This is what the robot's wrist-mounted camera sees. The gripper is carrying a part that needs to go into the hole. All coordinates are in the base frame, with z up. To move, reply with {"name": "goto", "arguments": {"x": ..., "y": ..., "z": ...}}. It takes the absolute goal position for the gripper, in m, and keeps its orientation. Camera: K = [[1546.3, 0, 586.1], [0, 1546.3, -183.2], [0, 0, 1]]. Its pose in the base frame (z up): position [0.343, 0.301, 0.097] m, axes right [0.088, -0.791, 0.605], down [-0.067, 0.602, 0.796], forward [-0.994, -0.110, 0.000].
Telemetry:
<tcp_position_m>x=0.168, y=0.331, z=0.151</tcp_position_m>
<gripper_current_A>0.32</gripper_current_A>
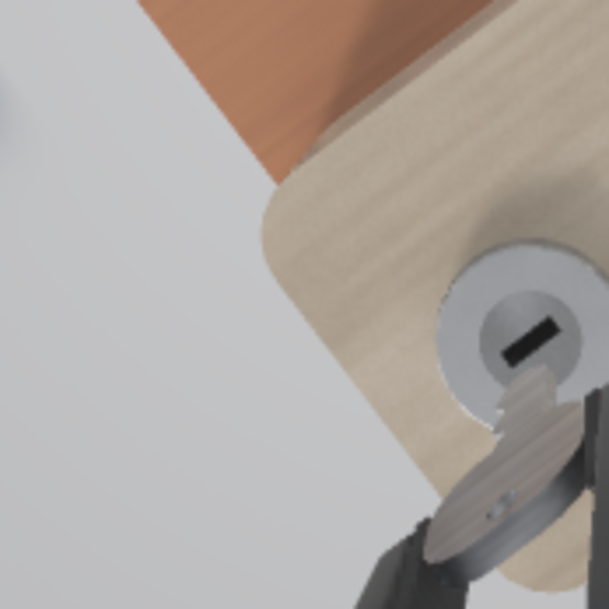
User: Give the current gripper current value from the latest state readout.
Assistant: 0.32 A
